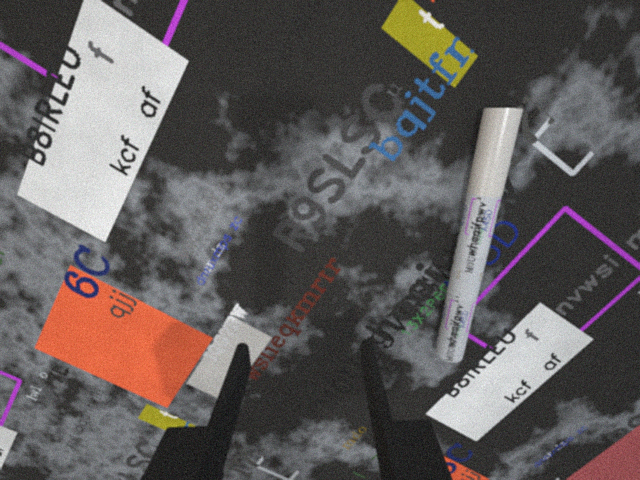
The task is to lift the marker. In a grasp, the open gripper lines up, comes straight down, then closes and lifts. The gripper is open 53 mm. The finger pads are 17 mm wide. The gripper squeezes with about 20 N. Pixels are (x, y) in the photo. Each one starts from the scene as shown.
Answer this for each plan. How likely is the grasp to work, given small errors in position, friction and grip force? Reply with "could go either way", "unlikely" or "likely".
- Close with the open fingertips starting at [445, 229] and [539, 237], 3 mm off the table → likely
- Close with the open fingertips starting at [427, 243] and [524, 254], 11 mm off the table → could go either way
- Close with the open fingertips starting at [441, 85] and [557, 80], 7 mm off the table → unlikely
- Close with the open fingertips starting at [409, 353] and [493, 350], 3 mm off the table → likely
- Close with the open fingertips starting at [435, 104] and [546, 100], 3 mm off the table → likely
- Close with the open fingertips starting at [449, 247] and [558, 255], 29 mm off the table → unlikely
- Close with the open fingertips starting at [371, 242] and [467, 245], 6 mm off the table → unlikely
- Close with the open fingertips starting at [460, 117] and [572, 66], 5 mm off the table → unlikely
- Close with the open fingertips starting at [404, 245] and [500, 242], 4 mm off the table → likely
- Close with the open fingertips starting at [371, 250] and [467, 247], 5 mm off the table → unlikely
